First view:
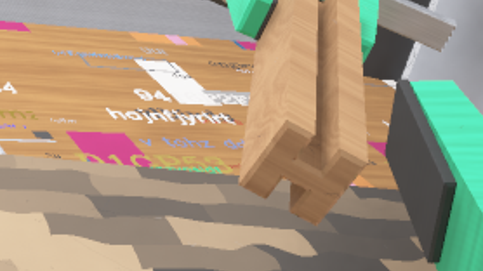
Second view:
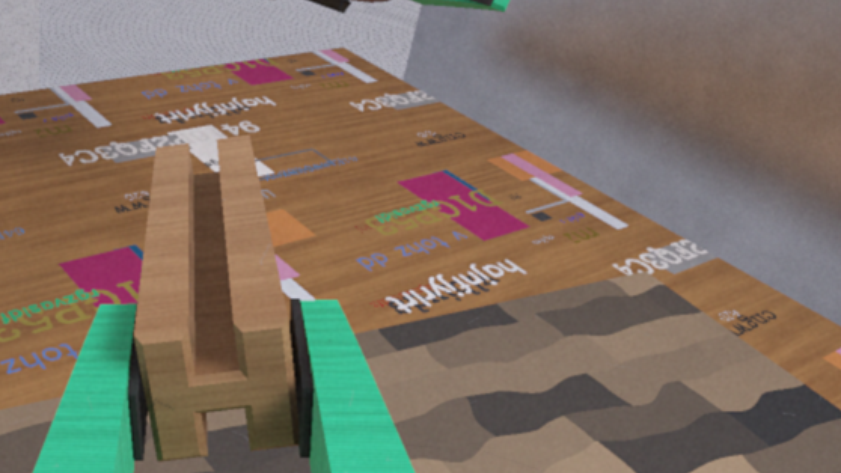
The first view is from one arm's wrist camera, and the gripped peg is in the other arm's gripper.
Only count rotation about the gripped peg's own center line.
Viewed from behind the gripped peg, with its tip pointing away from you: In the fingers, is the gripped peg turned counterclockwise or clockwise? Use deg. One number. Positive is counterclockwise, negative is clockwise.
6

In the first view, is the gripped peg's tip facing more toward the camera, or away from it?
toward
